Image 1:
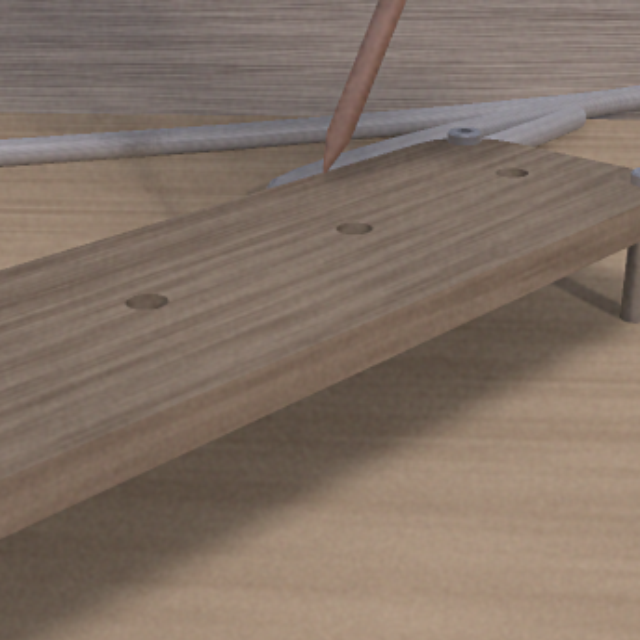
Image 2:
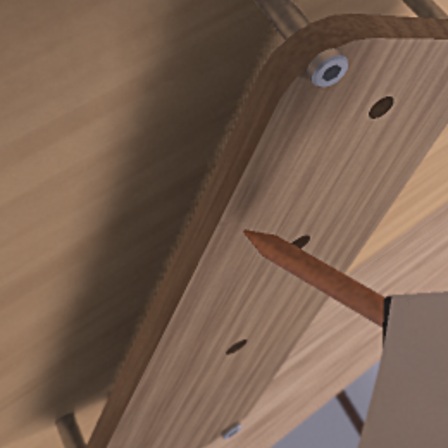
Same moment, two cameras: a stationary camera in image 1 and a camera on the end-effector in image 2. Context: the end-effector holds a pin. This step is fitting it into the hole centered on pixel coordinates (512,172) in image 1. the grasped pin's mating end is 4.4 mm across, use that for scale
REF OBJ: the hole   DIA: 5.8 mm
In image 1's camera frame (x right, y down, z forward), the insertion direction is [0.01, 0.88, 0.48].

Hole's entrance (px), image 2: [381, 107]
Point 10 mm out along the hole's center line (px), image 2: [411, 144]

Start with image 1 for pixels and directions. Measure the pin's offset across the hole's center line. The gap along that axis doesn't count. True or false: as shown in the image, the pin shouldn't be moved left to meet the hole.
True

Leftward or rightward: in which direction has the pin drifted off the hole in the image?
Leftward
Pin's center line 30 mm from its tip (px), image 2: [373, 306]
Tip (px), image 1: [324, 172]
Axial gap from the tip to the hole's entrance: 2 mm
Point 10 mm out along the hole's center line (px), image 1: [515, 116]

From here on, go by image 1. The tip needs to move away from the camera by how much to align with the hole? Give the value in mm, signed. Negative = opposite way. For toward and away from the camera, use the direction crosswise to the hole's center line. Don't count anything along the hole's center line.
8

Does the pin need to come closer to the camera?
No.

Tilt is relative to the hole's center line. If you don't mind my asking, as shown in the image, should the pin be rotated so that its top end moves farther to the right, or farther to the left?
Its top end should move 22° farther to the left.

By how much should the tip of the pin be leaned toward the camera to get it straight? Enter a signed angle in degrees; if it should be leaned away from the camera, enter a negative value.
-10°
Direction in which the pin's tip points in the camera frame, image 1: [-0.38, 0.87, 0.32]
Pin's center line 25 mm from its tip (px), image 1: [379, 32]
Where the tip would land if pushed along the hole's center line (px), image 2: [239, 223]
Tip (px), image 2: [244, 231]
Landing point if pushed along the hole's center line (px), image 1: [324, 183]

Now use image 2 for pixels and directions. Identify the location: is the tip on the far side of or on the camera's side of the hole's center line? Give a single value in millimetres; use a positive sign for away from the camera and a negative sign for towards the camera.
5

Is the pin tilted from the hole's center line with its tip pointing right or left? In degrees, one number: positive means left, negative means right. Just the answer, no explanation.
23

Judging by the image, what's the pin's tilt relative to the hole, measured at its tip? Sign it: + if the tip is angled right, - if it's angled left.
-23°
